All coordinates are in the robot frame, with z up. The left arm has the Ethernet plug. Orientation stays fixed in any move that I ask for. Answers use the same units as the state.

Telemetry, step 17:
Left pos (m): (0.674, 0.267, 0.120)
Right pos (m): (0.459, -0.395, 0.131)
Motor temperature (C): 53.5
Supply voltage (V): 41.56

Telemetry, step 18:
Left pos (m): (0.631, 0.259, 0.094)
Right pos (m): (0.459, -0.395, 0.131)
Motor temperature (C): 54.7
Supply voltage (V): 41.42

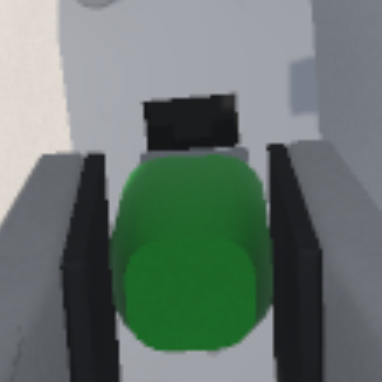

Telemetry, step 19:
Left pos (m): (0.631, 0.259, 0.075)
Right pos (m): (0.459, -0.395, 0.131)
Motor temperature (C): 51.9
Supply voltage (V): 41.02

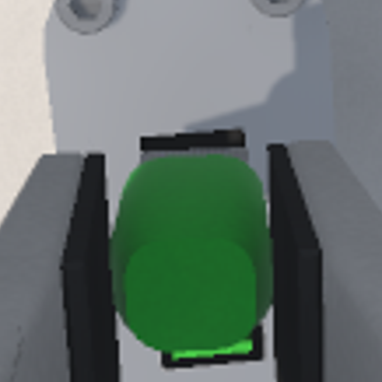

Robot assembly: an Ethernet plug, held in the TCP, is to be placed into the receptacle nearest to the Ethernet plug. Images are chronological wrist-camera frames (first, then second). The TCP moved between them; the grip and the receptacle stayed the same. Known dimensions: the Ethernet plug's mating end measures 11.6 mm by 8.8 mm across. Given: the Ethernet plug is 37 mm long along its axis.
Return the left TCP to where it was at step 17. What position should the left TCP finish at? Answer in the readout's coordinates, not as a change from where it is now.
(0.674, 0.267, 0.120)

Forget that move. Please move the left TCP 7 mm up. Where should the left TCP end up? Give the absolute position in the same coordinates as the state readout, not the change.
(0.631, 0.259, 0.082)
